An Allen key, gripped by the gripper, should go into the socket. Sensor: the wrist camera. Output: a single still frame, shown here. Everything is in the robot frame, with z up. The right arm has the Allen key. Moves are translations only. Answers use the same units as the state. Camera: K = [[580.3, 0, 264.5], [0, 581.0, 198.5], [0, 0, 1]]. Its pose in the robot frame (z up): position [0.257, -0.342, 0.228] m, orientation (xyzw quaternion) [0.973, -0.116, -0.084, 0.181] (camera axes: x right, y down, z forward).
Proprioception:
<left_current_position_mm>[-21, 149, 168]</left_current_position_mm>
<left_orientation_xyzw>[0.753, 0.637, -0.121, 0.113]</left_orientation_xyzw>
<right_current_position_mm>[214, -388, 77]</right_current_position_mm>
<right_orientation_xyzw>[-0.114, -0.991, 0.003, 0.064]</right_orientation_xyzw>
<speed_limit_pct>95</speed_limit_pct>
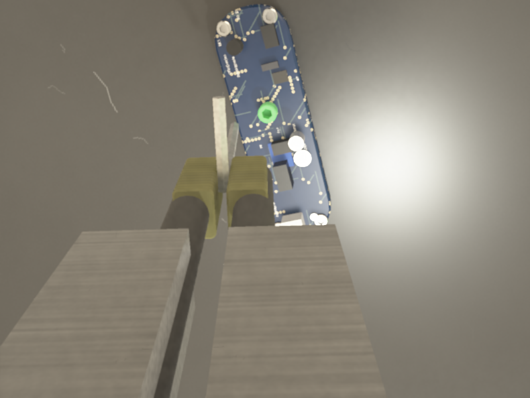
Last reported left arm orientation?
[0.753, 0.637, -0.121, 0.113]
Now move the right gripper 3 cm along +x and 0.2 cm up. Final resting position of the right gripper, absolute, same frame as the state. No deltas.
[244, -388, 79]
